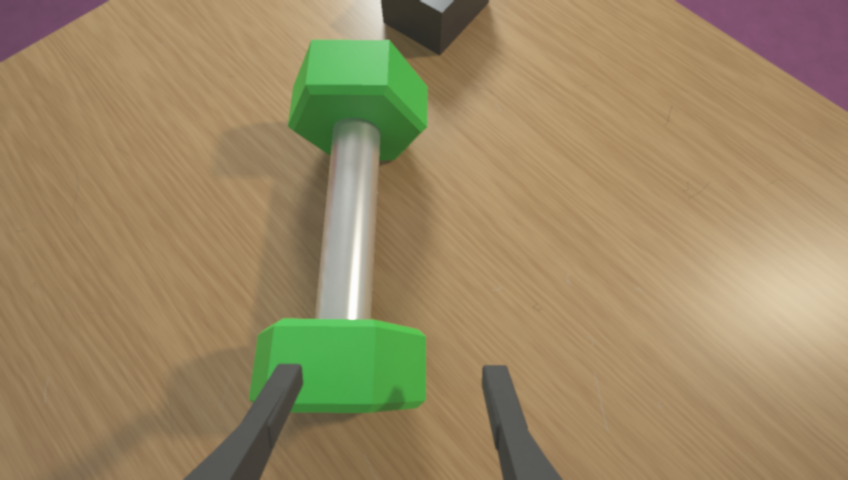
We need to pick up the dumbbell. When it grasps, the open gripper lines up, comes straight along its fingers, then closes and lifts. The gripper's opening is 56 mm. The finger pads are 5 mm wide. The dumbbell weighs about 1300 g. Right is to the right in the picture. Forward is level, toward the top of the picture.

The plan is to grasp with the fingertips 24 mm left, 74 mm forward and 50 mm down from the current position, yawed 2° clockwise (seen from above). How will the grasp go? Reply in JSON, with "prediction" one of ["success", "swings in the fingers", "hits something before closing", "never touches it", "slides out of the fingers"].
{"prediction": "success"}
